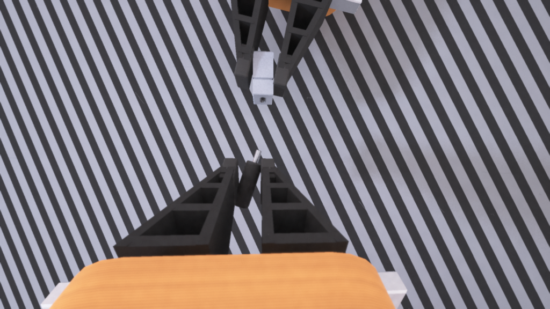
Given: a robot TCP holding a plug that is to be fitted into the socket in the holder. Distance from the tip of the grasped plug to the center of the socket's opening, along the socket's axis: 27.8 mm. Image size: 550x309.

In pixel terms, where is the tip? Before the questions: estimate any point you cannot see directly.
(259,150)
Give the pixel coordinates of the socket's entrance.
(262,100)
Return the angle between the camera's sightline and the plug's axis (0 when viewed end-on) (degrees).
88°
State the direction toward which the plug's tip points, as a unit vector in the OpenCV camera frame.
[0.31, -0.95, 0.05]
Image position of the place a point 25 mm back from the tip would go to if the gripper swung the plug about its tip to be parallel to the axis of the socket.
(258,197)
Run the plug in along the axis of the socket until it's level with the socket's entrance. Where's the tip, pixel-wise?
(259,100)
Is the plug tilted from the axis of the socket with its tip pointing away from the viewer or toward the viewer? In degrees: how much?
toward, 4°
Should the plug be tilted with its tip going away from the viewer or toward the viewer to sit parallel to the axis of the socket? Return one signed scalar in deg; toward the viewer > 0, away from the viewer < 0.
-4
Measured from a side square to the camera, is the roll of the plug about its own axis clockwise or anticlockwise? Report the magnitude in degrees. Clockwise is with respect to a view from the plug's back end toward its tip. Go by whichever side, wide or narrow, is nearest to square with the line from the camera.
Unclear from this view: somewhere between 1° anticlockwise and 31° anticlockwise. I'd look again from closer, or from another side.
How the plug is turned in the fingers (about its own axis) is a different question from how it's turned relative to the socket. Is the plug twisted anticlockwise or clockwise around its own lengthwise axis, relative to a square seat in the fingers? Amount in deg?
Unclear from this view: somewhere between 20° clockwise and 10° anticlockwise. I'd look again from closer, or from another side.
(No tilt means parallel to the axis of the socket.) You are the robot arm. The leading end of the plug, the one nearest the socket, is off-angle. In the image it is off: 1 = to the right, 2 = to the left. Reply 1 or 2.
1
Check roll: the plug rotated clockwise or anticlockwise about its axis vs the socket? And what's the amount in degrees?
Hard to tell from this view: probably between 23° clockwise and 7° anticlockwise. A closer look or another angle would help.
